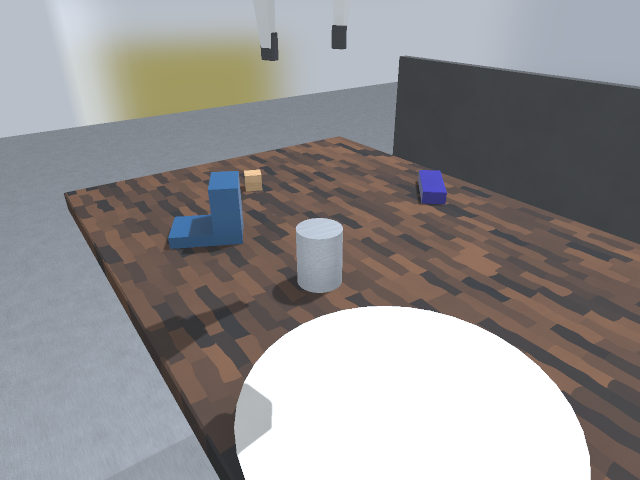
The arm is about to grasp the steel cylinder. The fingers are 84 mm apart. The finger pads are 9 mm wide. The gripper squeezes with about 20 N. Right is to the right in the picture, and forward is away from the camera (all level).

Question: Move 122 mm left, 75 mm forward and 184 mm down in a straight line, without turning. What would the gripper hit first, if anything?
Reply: The stepped block
